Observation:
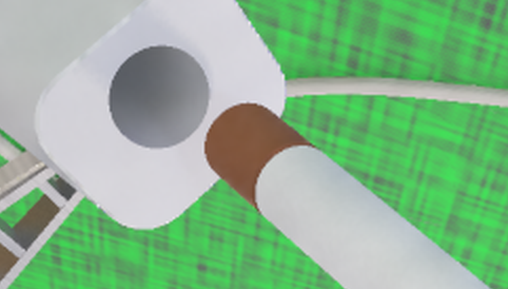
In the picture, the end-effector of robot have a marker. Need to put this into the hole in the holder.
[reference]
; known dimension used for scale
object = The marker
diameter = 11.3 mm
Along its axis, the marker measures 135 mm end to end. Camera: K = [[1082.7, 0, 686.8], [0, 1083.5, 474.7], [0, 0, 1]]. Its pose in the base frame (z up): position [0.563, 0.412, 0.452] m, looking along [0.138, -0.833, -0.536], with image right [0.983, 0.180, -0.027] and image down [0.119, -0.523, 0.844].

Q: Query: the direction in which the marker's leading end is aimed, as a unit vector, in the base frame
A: [-0.70, -0.17, -0.69]
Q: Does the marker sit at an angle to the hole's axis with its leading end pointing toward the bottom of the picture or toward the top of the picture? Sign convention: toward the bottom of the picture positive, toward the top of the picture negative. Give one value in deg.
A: -4
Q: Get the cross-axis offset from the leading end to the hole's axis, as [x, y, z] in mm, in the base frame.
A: [-3.4, 3.7, 2.9]
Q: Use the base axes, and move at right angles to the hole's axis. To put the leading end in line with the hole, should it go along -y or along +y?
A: +y
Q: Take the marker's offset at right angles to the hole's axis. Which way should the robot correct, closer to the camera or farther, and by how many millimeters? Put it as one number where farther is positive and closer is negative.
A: -5.5 mm
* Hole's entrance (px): (160, 98)
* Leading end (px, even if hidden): (240, 139)
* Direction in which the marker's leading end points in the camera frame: [-0.70, -0.58, 0.41]
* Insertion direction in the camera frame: [-0.75, -0.53, 0.40]
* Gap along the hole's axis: 10.1 mm
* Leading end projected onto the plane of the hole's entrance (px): (198, 110)
